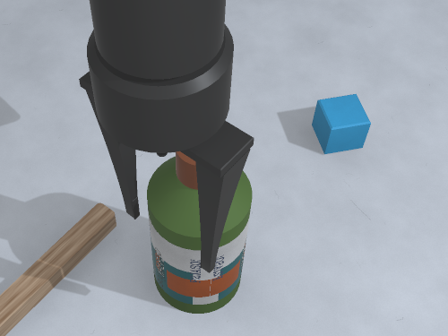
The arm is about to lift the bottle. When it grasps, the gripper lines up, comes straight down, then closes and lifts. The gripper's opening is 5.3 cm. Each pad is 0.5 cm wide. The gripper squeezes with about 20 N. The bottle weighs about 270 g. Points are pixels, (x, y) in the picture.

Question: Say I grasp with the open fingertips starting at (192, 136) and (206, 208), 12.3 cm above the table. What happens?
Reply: It's held firmly, and lifts cleanly.
